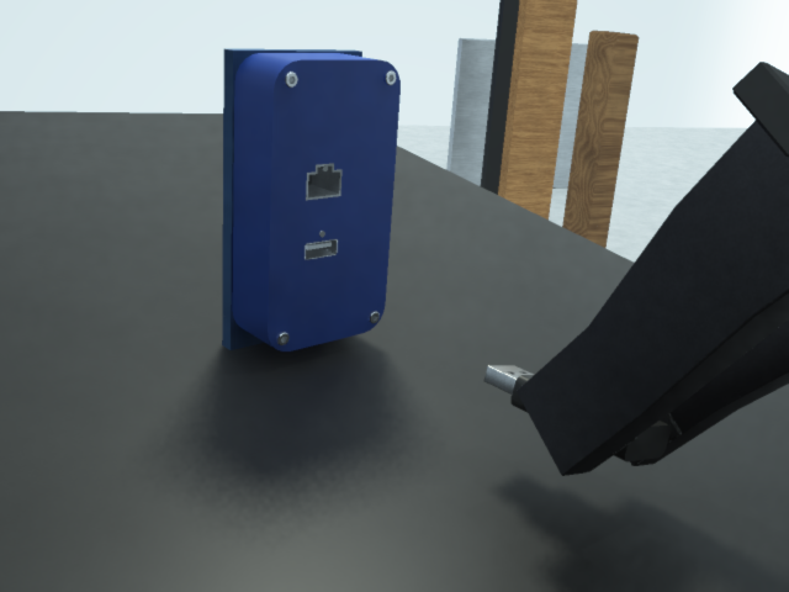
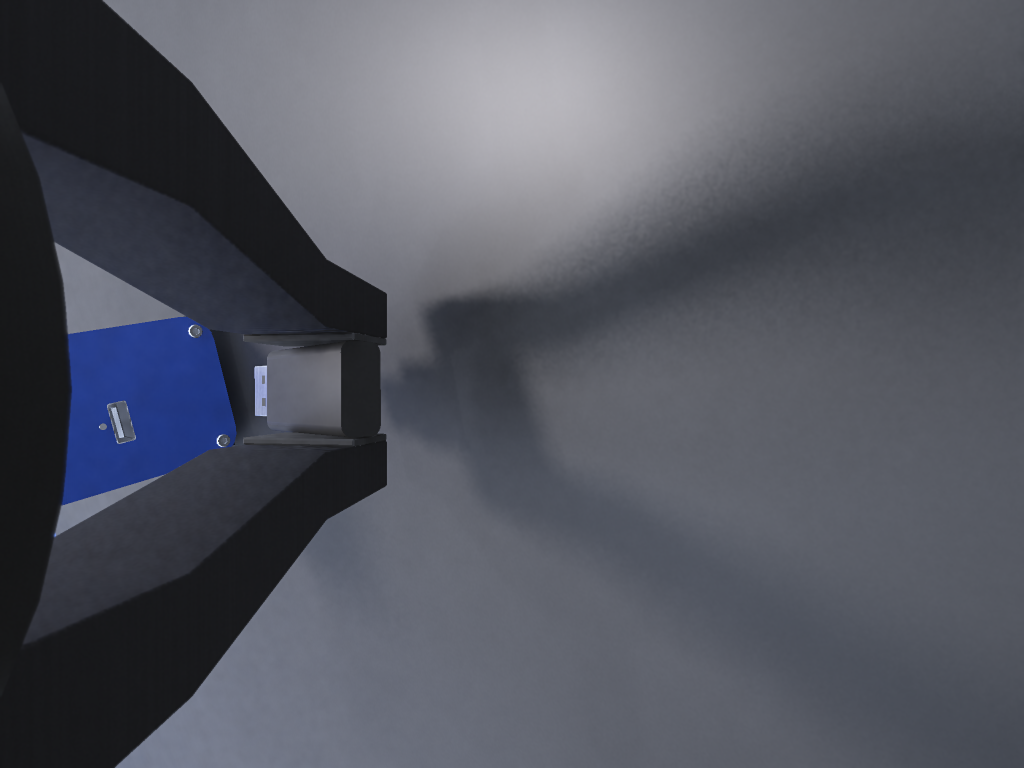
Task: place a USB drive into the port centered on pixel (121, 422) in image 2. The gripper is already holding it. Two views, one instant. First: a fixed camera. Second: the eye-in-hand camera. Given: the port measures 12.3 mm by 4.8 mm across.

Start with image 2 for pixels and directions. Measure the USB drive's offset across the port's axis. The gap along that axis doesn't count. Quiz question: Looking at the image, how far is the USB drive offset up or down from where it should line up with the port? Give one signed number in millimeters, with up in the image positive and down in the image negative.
+9.6 mm
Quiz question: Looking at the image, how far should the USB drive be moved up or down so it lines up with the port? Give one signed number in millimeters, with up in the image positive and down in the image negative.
-9.6 mm
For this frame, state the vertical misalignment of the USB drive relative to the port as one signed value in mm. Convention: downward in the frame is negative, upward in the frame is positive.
+9.6 mm
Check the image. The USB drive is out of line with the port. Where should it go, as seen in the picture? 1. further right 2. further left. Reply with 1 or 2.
2
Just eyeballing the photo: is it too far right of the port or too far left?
It's too far right.
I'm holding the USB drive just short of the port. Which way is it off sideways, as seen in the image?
Right.
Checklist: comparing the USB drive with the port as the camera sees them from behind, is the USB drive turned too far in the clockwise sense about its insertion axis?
Yes
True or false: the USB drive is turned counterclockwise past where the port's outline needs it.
False
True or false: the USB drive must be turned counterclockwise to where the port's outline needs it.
True
